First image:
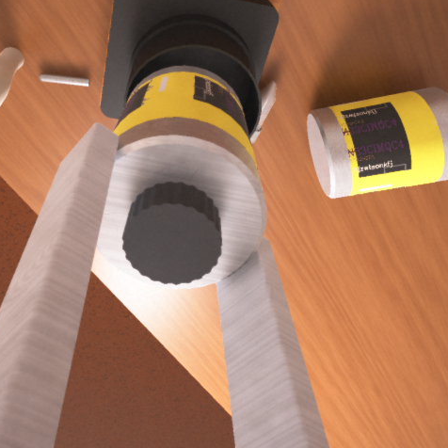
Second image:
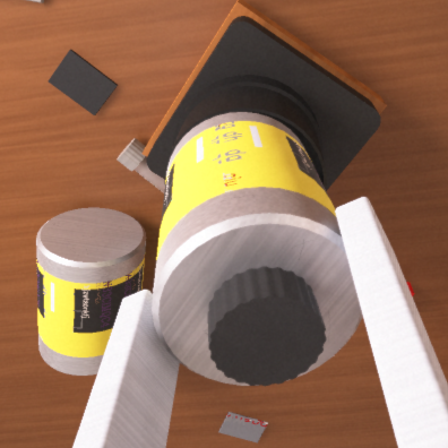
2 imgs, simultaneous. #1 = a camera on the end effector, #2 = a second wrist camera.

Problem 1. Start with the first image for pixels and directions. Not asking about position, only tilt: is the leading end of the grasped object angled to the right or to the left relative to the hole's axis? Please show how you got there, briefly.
Leading end at (183, 122)
50 mm back along its center line: (178, 170)
If it were straight, that would be at (183, 183)
The difference has a component of 4.1 px to the left
At about 2.45 px/mm, that's 4.1 / 2.45 = 1.7 mm
Its back end leans asin(1.7 / 50) = 2° that way, so its leading end points to the right
So: Right
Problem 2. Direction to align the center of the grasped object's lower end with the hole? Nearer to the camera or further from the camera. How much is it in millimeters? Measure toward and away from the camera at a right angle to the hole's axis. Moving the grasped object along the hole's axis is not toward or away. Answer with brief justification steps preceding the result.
The first image: leading end at (183, 122), hole at (192, 110)
The second image: leading end at (239, 178), hole at (245, 185)
Let g be the gap along the axis, d the offset away from the first image's camera, and s the offset to the right in the first image
s ≈ -4.5 mm
In the first image it looks 6.0 mm out along the axis: 0.48 g + 0.88 d + 0.02 s = 6.0
In the second image it looks -2.8 mm out along the axis: 0.45 g - 0.25 d + 0.86 s = -2.8
Solving: g = 4.8 mm, d = 4.3 mm
So: Nearer, 4.3 mm
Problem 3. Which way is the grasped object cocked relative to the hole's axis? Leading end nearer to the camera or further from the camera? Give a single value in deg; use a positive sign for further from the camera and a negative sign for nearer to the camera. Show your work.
Leading end at (183, 122)
50 mm back along its center line: (178, 170)
If it were straight, that would be at (183, 183)
The difference has a component of 12.0 px nearer to the camera
At about 1.96 px/mm, that's 12.0 / 1.96 = 6.1 mm
Its back end leans asin(6.1 / 50) = 7° that way, so its leading end points further from the camera
So: 7
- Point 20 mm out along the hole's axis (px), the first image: (192, 130)
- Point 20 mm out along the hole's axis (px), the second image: (243, 207)
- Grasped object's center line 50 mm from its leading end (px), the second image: (250, 244)
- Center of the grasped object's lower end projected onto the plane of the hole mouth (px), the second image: (239, 173)
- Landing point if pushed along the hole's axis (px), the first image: (183, 117)
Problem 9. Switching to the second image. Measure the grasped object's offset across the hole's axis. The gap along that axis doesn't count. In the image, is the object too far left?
Yes
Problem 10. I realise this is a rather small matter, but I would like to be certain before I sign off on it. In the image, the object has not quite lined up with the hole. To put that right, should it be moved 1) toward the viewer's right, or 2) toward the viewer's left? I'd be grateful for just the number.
1
